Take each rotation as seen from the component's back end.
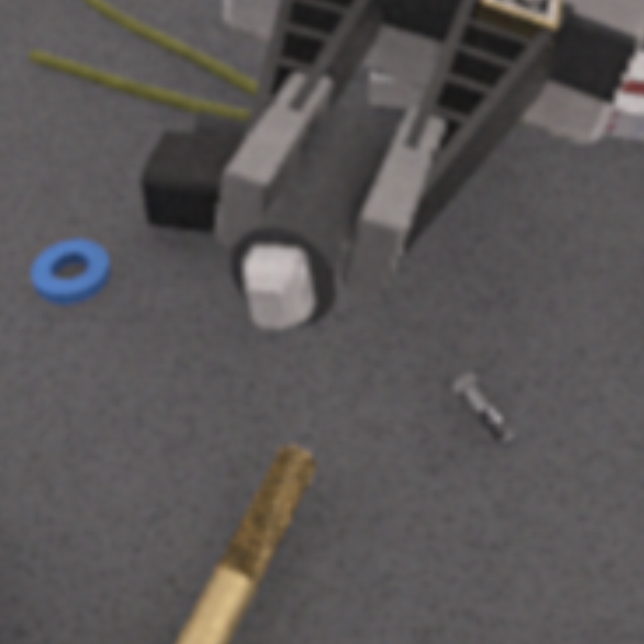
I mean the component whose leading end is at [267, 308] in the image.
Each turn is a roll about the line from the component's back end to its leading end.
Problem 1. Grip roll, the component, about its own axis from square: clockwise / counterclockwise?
Clockwise
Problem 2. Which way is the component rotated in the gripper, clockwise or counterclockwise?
Clockwise
